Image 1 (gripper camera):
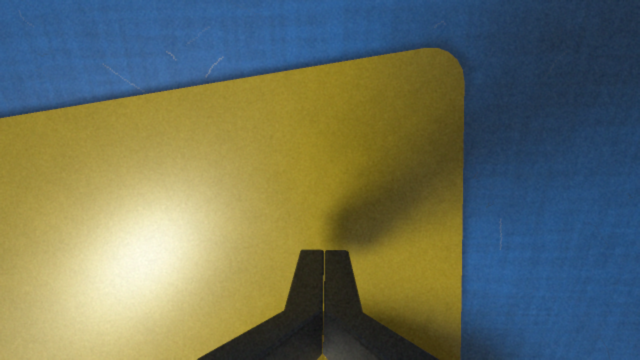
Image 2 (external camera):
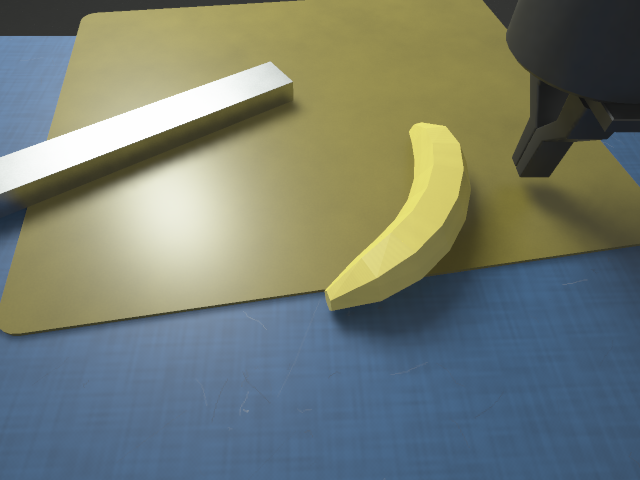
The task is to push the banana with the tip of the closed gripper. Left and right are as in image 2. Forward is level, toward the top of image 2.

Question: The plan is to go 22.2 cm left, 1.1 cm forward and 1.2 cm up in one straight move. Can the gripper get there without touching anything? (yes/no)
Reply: no
